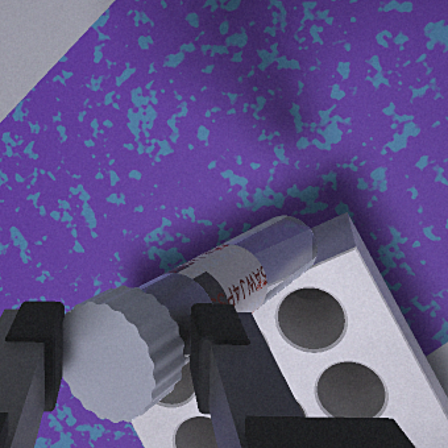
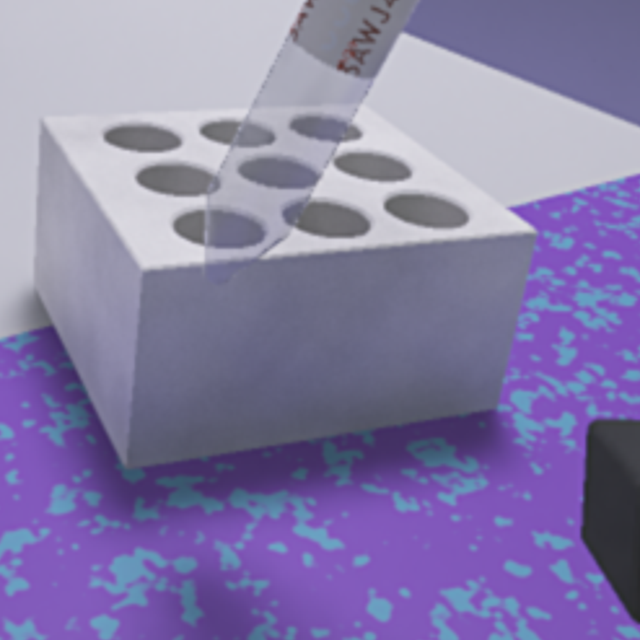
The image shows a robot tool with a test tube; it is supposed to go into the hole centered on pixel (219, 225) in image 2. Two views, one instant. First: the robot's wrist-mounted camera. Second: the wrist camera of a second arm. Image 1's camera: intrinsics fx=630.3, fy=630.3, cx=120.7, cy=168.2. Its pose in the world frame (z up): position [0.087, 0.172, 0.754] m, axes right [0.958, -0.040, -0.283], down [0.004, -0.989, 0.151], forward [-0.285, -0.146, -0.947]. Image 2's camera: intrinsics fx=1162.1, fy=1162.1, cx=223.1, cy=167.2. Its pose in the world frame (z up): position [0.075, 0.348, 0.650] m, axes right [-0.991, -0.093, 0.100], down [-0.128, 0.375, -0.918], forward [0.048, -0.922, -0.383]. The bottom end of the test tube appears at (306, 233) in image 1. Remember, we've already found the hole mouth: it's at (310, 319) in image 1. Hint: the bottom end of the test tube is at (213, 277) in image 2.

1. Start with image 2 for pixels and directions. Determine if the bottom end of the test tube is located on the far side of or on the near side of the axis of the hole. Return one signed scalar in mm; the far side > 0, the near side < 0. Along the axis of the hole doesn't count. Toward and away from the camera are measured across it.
-33
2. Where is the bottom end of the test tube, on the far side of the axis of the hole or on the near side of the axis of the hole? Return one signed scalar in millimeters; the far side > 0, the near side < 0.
-33
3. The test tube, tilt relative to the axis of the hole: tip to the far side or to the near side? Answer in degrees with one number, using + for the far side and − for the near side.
+1.1
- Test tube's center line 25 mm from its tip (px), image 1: (279, 250)
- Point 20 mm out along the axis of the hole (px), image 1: (311, 342)
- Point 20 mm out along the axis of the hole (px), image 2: (227, 153)
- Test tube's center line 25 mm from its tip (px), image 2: (261, 187)
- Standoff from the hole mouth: 3 mm
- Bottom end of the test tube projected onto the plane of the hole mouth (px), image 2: (212, 288)
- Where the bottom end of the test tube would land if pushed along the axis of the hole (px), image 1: (306, 231)
